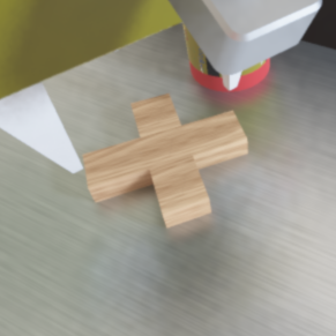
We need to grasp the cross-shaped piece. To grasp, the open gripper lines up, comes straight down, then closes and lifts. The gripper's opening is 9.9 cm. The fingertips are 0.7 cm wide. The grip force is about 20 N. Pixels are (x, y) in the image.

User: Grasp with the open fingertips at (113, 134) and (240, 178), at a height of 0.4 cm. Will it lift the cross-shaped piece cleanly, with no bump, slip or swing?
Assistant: Yes.
